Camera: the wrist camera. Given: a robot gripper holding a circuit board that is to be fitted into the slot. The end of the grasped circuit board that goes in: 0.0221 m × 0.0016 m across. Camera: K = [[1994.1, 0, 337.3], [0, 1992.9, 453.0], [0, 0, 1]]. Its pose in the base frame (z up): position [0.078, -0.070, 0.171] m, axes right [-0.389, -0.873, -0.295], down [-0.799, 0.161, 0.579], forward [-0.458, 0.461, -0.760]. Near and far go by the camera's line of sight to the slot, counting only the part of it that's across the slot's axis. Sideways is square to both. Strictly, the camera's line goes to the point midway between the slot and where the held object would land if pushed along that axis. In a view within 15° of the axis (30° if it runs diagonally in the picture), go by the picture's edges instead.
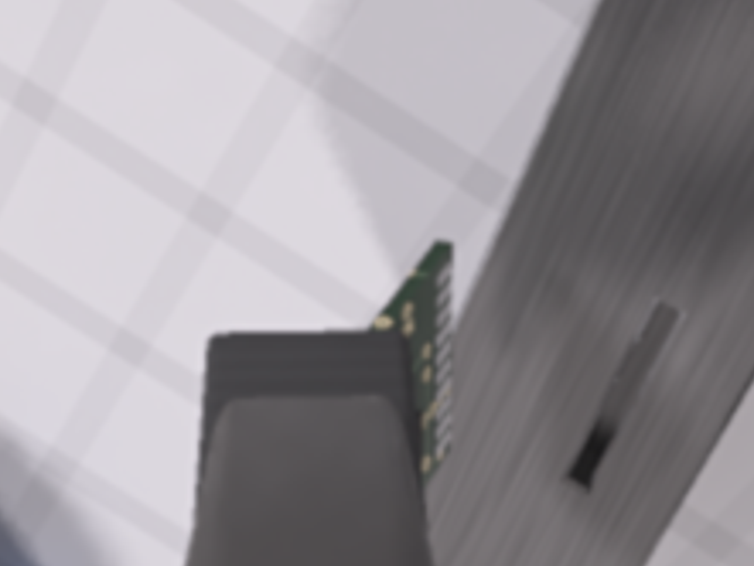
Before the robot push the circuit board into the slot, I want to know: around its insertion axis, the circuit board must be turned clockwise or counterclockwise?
Clockwise
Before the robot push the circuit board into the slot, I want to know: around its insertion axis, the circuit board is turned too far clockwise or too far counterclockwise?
Too far counterclockwise
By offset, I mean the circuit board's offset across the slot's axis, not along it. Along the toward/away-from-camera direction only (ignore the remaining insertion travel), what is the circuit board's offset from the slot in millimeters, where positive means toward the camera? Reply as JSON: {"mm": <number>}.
{"mm": 1}
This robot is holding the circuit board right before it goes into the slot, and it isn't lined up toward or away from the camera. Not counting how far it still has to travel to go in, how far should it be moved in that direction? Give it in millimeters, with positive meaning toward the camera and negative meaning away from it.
-1 mm
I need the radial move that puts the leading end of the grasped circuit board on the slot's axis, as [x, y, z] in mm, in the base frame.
[-12.5, -10.4, 1.7]
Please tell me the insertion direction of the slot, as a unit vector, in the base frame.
[-0.07, -0.08, -0.99]
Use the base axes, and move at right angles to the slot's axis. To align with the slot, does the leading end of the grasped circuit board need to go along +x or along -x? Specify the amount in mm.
-x, 13 mm
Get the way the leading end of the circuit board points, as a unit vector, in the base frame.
[-0.07, -0.08, -0.99]
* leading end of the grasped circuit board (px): (444, 347)
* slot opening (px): (619, 401)
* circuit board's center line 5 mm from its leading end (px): (424, 375)
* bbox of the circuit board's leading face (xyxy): [434, 238, 454, 449]
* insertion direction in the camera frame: [0.39, -0.53, 0.75]
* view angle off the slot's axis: 35.7 degrees
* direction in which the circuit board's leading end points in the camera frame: [0.39, -0.53, 0.75]
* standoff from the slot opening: 9 mm
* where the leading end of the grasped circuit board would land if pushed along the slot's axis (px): (476, 301)
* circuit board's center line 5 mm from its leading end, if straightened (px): (424, 375)
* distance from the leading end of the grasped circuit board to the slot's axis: 16 mm
